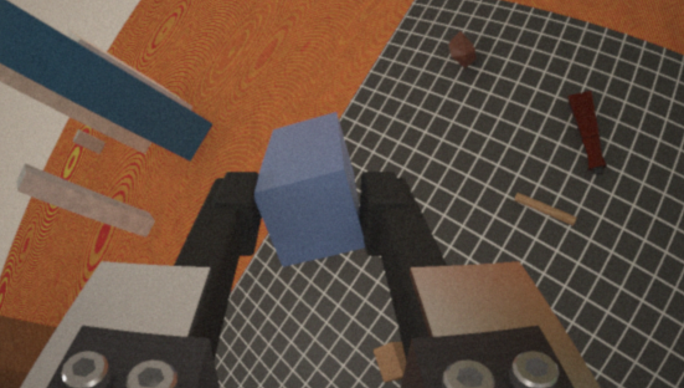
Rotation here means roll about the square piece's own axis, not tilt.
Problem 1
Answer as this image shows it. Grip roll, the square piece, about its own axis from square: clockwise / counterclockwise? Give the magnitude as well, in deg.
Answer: 16.8° counterclockwise
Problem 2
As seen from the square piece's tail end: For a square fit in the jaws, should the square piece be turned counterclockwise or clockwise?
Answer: Clockwise
